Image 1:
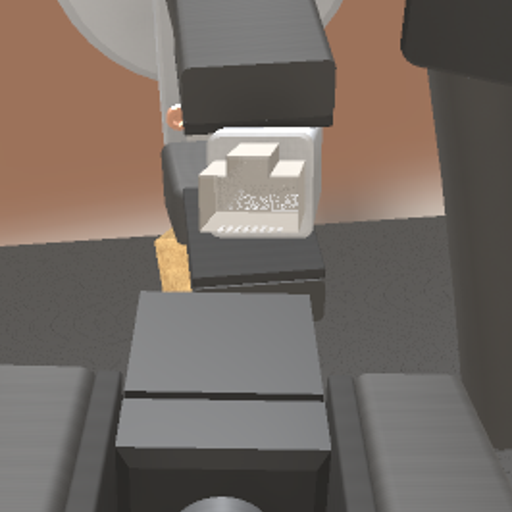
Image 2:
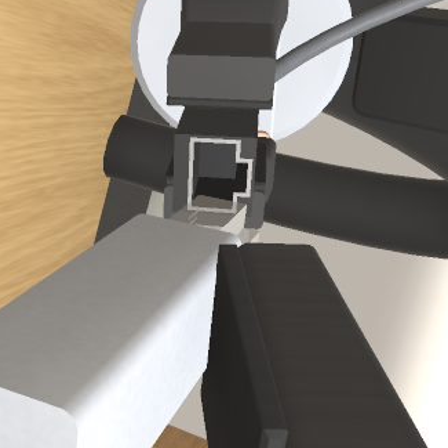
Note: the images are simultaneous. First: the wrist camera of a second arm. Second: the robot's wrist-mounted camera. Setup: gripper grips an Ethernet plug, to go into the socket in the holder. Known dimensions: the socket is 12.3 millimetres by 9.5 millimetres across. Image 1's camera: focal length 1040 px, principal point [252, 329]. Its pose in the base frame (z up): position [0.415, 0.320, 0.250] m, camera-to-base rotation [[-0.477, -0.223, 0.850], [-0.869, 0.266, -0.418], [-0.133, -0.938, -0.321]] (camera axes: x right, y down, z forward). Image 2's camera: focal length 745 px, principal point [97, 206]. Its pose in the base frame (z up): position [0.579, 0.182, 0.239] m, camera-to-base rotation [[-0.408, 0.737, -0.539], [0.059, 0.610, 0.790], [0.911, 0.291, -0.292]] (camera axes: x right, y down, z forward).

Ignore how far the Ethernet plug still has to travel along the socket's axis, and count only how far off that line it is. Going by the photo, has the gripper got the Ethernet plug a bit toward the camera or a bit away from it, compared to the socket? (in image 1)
A bit toward the camera, 2.6 mm.

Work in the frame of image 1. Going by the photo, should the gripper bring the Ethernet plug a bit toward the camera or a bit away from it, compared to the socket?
A bit away from the camera, 2.6 mm.

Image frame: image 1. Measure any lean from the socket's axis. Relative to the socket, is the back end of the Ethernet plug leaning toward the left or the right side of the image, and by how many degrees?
Toward the right side, 6 degrees

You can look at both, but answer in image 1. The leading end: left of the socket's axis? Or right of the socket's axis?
right

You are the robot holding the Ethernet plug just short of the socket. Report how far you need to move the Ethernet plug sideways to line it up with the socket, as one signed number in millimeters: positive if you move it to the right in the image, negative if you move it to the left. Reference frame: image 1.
-2.7 mm

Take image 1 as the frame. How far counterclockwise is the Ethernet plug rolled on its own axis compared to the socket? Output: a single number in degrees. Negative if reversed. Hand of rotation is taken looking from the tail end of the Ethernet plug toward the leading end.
-3

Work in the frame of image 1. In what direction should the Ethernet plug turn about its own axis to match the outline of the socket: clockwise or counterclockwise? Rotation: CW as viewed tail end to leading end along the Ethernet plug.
counterclockwise

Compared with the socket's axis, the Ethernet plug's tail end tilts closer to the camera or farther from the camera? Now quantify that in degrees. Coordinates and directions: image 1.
farther, 14 degrees

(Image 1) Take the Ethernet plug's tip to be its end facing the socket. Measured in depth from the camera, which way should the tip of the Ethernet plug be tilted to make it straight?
Away from the camera
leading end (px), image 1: [248, 204]
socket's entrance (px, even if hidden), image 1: [223, 361]
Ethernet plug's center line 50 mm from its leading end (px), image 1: [279, 156]
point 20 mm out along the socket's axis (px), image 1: [224, 265]
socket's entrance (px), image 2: [213, 175]
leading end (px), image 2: [218, 239]
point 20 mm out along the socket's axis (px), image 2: [204, 223]
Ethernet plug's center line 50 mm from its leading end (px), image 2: [35, 422]
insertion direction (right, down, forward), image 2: [0.21, -0.39, 0.89]
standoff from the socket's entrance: 30.5 mm
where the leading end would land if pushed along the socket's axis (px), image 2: [229, 162]
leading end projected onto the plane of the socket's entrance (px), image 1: [253, 337]

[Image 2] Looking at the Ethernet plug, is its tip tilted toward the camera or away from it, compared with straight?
away

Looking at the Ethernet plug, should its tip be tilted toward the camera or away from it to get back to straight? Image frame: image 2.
toward
